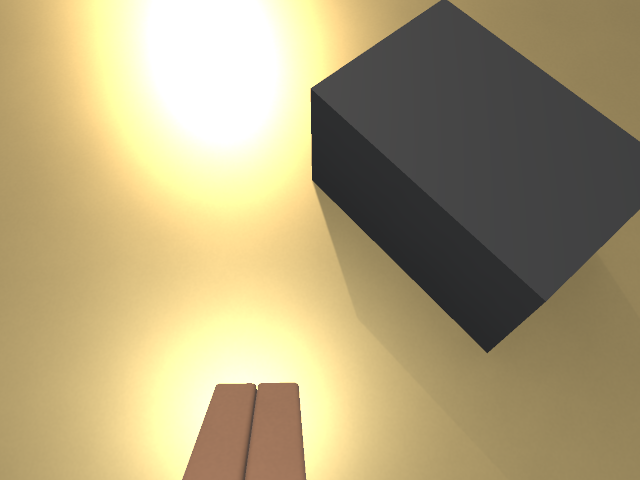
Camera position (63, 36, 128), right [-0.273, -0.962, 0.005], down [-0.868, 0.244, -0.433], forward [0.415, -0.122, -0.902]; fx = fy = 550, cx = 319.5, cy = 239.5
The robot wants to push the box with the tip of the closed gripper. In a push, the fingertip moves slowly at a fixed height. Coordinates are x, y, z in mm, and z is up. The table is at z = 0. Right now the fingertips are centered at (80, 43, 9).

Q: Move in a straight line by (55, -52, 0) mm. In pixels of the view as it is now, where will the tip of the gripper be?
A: (407, 154)

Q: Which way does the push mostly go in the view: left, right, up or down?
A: up

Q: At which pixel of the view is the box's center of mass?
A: (465, 176)

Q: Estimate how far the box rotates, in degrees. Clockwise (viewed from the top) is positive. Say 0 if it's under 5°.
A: 30

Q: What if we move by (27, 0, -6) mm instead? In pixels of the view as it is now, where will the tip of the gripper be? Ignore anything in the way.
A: (235, 313)

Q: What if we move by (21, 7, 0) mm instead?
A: (205, 338)

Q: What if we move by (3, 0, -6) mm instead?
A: (258, 414)
